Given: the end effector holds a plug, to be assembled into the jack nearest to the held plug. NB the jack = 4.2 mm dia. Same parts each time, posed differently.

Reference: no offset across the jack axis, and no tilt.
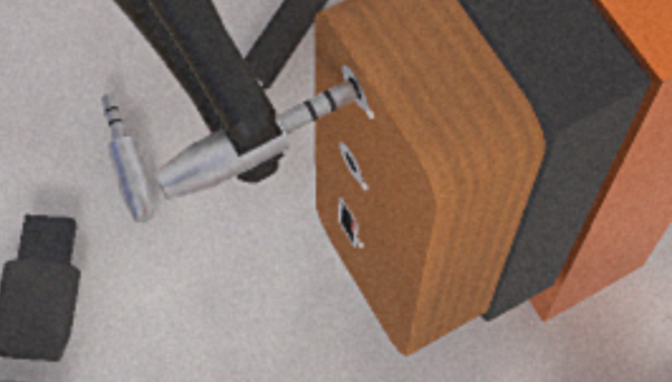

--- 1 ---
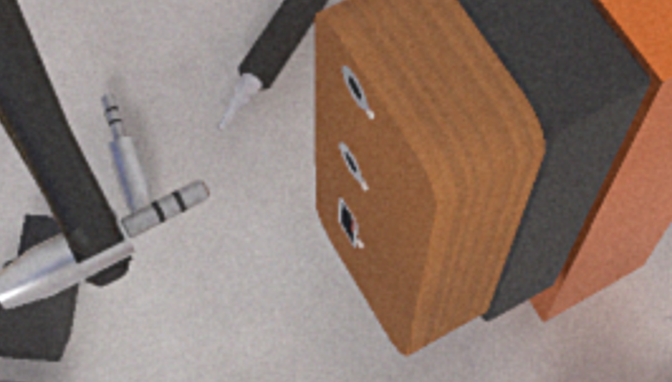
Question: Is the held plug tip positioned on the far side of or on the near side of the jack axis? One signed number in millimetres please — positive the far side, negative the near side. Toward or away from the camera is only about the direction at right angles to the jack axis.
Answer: -4.2
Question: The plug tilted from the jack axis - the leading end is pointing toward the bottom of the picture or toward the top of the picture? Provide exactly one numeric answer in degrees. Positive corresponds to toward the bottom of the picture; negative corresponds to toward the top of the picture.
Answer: 0
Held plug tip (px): (206, 187)
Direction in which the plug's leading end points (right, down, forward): [0.87, -0.44, 0.22]

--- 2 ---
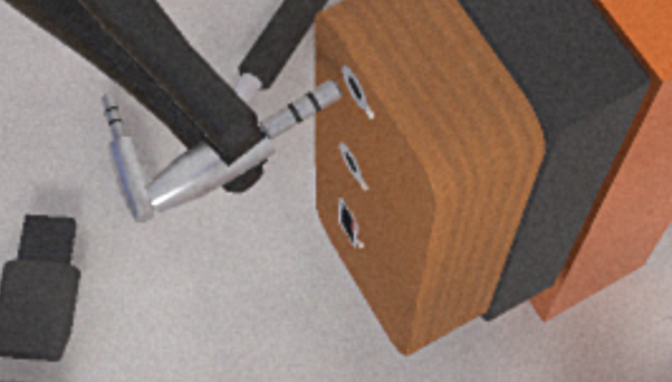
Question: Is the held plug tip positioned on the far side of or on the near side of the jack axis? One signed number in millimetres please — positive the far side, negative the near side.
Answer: +0.2
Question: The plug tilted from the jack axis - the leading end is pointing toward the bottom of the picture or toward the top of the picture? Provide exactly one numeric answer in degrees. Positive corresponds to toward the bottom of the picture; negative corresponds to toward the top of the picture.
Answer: -4
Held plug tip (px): (338, 86)
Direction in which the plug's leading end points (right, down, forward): [0.85, -0.51, 0.08]

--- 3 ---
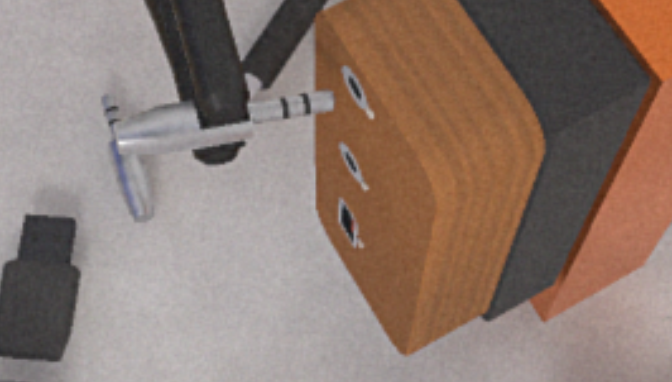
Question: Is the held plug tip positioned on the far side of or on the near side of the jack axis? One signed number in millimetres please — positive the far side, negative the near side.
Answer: -1.8
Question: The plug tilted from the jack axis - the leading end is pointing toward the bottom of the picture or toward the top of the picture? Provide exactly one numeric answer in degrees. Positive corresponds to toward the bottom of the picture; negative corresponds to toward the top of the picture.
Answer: +16
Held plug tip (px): (332, 99)
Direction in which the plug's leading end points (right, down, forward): [0.96, -0.17, 0.24]

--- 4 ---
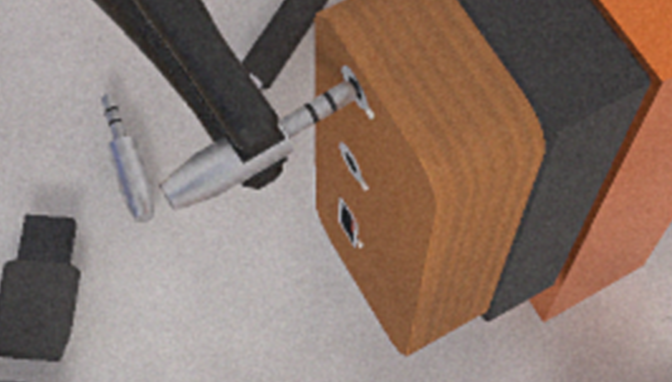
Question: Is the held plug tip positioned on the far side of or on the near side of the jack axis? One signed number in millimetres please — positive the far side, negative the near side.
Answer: +0.1
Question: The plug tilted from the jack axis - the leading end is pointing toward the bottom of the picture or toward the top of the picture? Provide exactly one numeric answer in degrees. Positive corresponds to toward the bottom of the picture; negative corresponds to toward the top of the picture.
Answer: -3
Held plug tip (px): (353, 88)
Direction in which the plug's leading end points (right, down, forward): [0.84, -0.49, 0.23]
